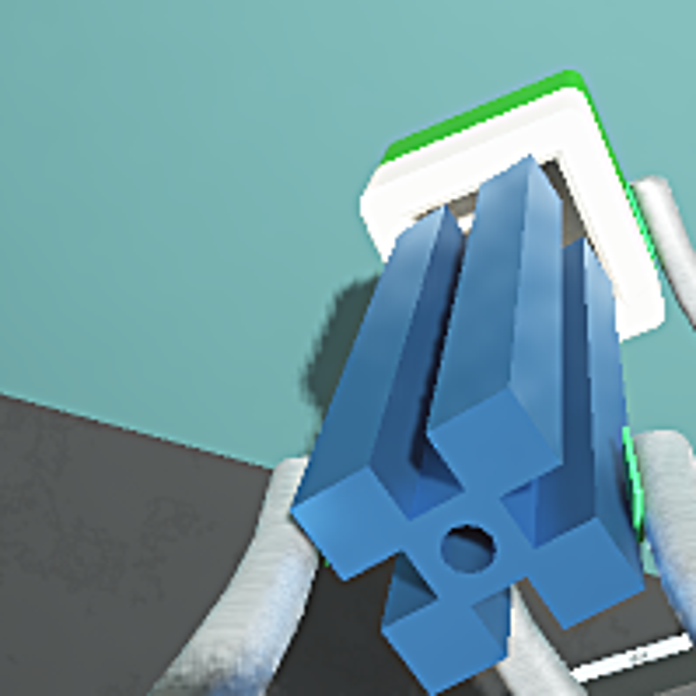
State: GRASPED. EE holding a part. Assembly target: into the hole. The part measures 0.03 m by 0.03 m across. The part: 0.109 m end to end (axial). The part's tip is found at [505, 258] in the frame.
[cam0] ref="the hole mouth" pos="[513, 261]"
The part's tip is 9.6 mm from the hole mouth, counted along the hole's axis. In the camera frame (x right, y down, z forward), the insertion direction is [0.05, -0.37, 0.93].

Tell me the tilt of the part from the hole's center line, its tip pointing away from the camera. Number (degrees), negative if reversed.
0
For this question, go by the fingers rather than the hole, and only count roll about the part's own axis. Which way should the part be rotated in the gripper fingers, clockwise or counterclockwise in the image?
Clockwise
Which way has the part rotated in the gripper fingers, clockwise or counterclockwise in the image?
Counterclockwise
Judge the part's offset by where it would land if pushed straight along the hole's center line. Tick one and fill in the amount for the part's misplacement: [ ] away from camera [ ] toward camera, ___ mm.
Toward camera, 3.5 mm
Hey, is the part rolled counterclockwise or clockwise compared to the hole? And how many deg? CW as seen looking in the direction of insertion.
counterclockwise, 9°
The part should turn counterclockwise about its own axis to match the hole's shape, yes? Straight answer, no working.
no
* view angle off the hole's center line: 18°
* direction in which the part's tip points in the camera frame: [0.05, -0.37, 0.93]
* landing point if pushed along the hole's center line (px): [507, 243]
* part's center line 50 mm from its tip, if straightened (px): [492, 357]
